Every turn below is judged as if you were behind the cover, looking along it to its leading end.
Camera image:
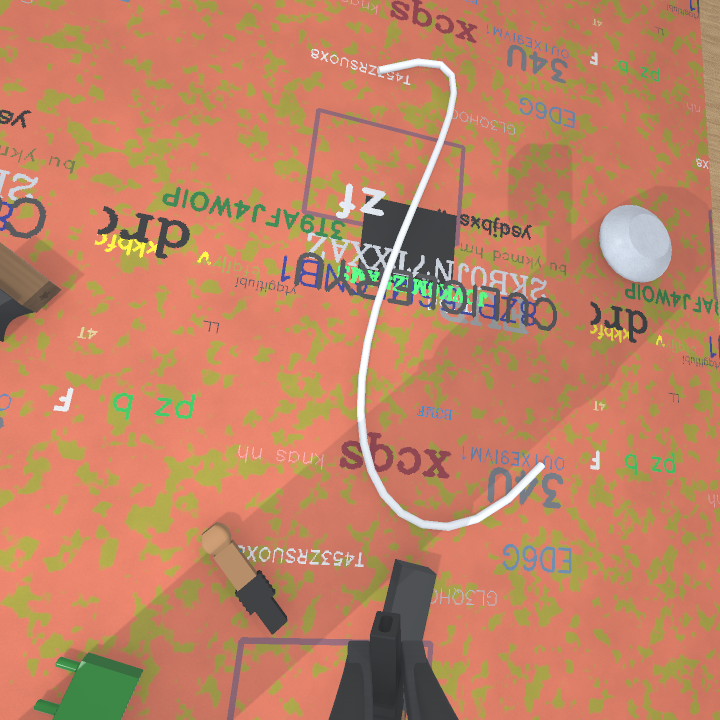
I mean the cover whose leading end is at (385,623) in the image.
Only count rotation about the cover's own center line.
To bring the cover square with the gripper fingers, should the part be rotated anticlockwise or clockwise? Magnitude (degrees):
Clockwise, 13°
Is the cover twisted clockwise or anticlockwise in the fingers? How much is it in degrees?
Anticlockwise, 13°
